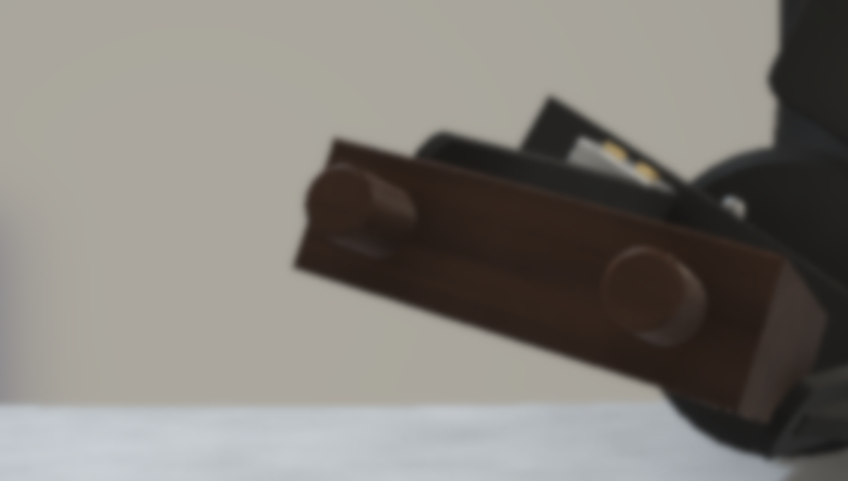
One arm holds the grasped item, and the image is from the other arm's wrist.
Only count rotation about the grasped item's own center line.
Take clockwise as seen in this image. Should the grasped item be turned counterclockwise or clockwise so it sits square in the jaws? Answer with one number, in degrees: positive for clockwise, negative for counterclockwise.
+17.8

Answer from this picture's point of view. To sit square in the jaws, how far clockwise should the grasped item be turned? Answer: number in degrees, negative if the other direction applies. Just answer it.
+17.8

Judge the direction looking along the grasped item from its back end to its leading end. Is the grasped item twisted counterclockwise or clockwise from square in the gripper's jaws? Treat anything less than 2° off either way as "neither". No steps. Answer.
clockwise

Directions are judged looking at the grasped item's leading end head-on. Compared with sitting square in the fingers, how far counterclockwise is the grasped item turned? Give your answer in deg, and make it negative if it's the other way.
+17.8
